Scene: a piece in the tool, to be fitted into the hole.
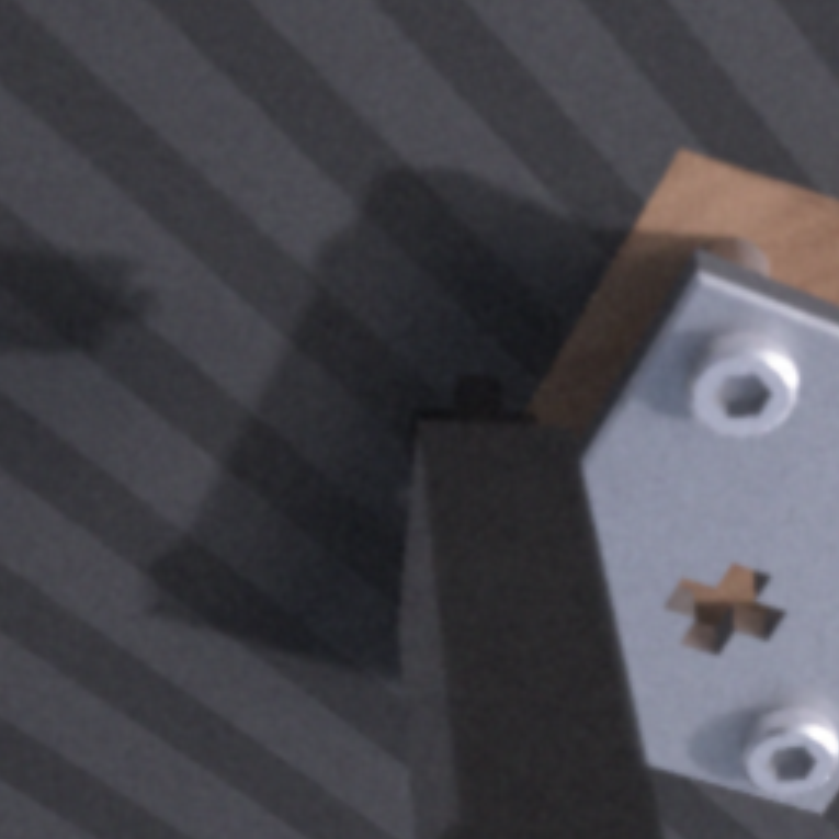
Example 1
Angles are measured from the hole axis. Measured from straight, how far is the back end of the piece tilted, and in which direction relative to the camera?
9°, toward the camera

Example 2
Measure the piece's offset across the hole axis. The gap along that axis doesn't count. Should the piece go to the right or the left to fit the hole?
It should go to the right.

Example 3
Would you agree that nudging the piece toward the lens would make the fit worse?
Yes

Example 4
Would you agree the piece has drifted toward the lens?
Yes

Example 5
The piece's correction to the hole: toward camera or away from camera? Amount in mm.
Away from camera, 17.4 mm.

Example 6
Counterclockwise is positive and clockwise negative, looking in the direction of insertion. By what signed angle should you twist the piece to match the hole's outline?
-18°

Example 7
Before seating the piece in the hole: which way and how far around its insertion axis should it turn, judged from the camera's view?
clockwise 18°

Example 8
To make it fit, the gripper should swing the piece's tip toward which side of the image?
Right

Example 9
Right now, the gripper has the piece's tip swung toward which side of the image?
Left
